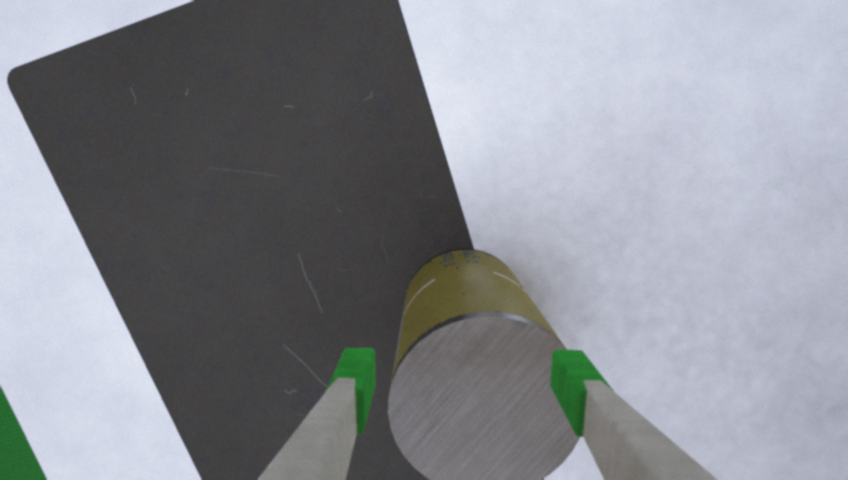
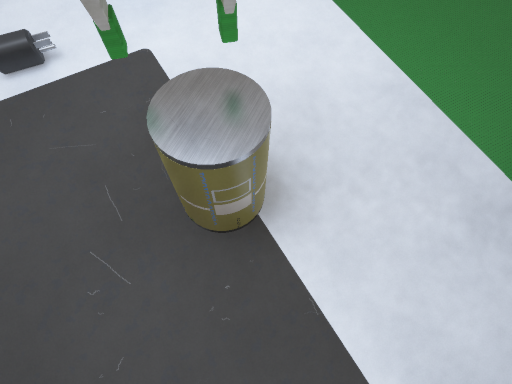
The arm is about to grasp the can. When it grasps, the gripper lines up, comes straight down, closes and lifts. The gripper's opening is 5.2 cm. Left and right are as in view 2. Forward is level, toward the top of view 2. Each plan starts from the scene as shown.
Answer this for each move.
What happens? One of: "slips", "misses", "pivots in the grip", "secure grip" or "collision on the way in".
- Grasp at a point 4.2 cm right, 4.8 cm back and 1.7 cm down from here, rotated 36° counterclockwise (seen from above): misses
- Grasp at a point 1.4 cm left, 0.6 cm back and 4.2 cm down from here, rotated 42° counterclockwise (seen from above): slips
